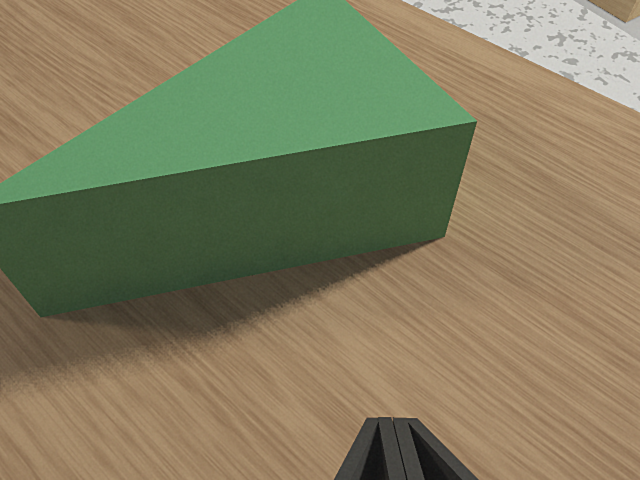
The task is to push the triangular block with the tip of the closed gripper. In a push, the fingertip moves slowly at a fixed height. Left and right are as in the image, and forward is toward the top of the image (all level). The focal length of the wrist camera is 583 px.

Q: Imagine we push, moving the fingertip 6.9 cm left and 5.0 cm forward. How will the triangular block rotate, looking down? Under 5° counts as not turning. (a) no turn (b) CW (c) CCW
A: b

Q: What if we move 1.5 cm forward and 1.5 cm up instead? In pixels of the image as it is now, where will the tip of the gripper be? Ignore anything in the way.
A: [392, 325]

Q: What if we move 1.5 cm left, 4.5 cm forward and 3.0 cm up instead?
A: [291, 113]

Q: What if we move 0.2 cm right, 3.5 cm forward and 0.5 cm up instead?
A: [391, 250]

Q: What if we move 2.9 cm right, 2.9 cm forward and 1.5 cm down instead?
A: [515, 332]

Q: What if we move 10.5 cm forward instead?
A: [361, 43]
